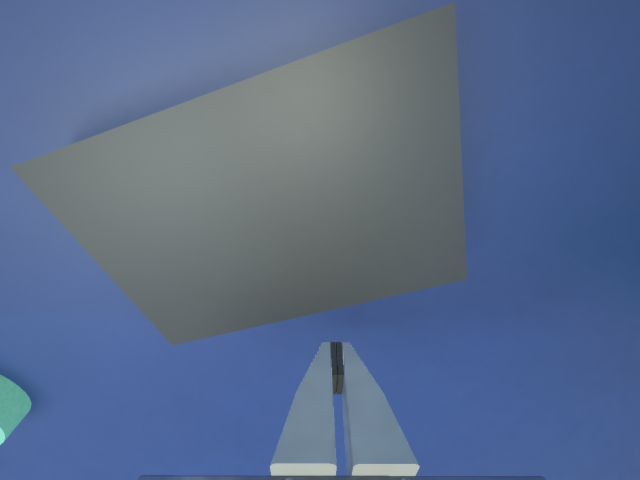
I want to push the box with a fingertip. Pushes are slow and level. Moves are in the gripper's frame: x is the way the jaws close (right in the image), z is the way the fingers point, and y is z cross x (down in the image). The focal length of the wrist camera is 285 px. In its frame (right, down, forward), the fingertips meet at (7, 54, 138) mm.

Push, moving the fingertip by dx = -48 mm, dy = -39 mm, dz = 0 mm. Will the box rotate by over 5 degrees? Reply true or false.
true

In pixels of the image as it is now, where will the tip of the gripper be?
(222, 288)

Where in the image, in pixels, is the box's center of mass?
(271, 214)

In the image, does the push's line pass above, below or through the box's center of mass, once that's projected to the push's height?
Below it

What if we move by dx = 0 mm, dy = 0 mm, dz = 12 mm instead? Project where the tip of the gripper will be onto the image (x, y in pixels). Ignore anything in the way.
(334, 330)

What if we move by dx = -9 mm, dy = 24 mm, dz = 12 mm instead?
(317, 359)

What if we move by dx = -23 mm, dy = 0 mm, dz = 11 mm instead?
(289, 333)

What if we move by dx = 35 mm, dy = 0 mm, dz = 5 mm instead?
(404, 342)
